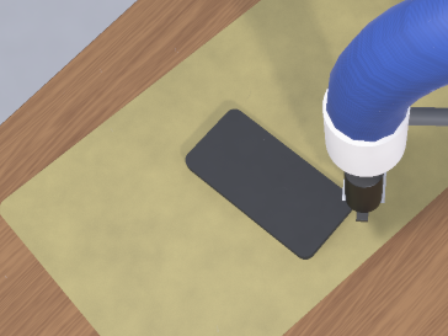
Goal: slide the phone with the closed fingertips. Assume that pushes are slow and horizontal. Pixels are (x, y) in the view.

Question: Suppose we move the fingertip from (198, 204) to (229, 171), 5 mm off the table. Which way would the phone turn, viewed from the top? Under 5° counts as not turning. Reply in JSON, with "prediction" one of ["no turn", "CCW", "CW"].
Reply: {"prediction": "CW"}
